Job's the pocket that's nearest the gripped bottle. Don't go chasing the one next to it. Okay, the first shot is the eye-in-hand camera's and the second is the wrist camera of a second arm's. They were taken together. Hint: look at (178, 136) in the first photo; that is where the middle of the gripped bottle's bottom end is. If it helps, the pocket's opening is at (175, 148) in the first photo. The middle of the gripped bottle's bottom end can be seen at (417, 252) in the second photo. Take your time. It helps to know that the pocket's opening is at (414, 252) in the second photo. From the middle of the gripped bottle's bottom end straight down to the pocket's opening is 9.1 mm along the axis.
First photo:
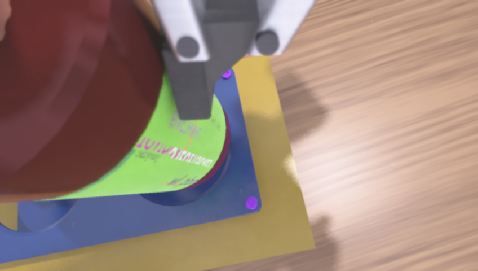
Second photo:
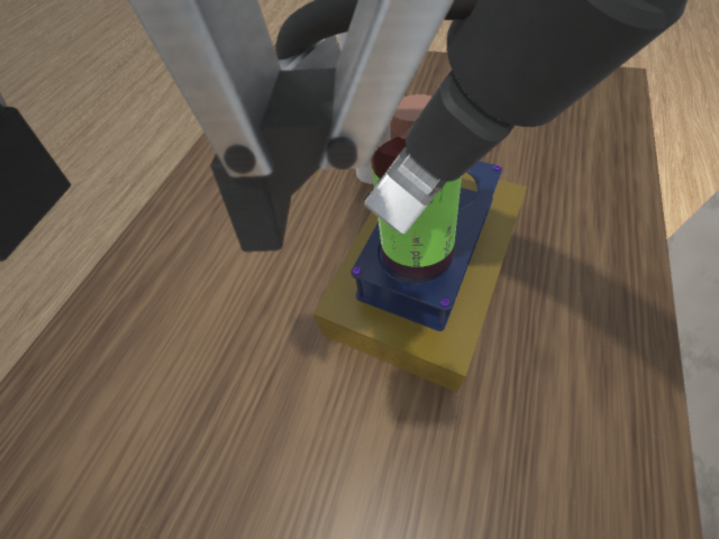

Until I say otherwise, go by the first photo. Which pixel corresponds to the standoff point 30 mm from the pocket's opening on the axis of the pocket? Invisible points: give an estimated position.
(158, 134)
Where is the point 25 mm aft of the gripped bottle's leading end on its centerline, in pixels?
(161, 127)
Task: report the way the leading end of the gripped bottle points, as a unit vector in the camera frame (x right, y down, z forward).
[0.13, 0.16, 0.98]
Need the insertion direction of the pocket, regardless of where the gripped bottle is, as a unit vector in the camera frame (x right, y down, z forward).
[0.07, 0.26, 0.96]
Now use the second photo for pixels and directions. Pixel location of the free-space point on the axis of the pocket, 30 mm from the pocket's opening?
(416, 231)
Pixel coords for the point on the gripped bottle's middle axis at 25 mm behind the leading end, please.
(417, 232)
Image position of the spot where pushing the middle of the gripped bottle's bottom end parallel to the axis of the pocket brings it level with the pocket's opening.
(416, 258)
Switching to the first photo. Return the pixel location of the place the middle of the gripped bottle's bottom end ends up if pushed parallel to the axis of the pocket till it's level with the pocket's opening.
(183, 140)
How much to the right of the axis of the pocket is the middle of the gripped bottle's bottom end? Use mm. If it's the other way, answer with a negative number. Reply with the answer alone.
+4
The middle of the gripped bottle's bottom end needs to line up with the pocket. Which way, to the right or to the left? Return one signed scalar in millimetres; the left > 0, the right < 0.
+4
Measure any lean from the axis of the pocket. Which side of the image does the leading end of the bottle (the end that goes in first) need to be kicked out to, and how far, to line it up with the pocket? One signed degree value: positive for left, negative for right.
3.4°
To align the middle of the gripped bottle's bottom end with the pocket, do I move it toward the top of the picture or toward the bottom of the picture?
Down
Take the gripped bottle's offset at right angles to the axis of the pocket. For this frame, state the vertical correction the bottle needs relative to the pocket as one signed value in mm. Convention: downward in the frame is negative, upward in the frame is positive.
-5 mm
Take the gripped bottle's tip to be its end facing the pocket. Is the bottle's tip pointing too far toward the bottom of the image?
No
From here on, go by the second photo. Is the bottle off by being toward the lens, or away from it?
Toward the lens, 6 mm.
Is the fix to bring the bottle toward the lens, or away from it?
Away from the lens, 6 mm.
